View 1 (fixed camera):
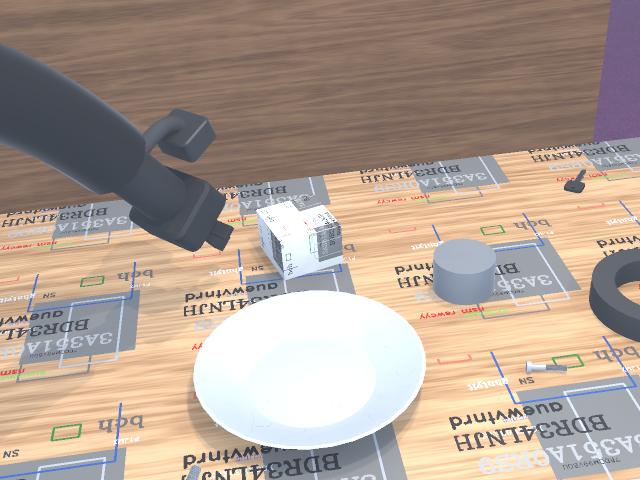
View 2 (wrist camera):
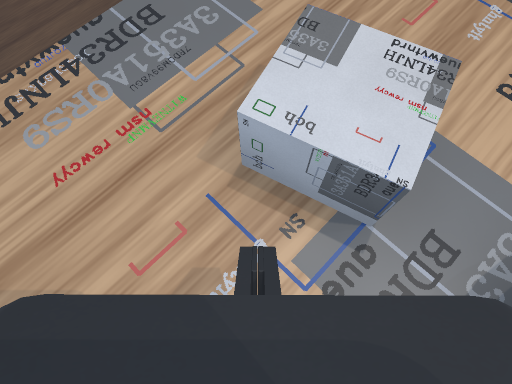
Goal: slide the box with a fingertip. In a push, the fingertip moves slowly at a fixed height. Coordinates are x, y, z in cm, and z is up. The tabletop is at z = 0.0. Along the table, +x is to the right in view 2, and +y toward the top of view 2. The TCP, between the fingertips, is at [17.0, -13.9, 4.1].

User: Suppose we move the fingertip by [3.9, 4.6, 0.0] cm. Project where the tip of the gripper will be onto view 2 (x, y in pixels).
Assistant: [358, 145]

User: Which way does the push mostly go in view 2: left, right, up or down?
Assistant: up

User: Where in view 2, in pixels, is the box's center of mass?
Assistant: [340, 118]

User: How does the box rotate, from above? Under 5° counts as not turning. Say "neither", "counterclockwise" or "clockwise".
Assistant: counterclockwise

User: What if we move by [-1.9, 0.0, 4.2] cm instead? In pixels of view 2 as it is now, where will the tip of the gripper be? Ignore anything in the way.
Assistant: [168, 235]

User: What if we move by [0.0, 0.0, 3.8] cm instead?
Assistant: [257, 239]

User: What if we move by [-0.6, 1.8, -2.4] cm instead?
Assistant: [242, 234]

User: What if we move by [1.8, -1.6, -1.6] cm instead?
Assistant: [308, 319]
